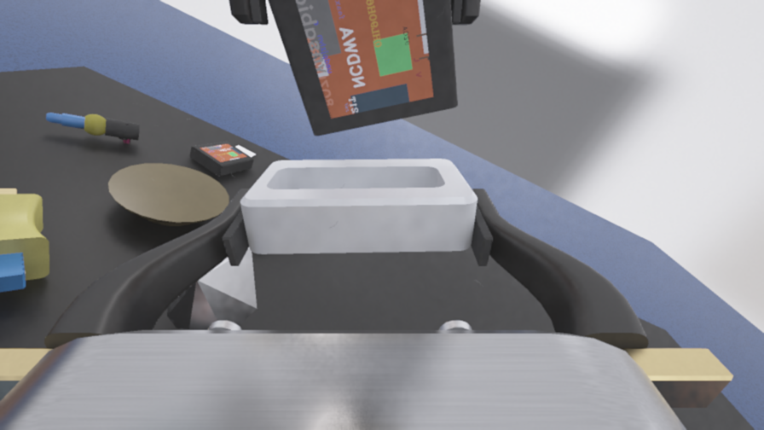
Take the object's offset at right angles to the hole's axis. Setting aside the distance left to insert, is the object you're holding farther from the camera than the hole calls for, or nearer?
Farther

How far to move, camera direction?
21.1 mm toward the camera.

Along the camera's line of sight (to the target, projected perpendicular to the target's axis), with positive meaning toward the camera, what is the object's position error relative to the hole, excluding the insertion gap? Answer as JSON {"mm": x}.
{"mm": -21.1}

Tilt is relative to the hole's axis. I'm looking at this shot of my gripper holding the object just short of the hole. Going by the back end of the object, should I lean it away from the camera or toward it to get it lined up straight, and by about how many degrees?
Away from the camera, 9.3°

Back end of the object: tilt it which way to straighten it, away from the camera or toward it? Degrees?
Away from the camera, 9.3°

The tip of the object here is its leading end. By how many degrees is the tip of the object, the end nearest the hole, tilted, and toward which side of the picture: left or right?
11.8° to the right

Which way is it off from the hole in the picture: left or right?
Right

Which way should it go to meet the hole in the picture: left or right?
Left

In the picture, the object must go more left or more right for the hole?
More left
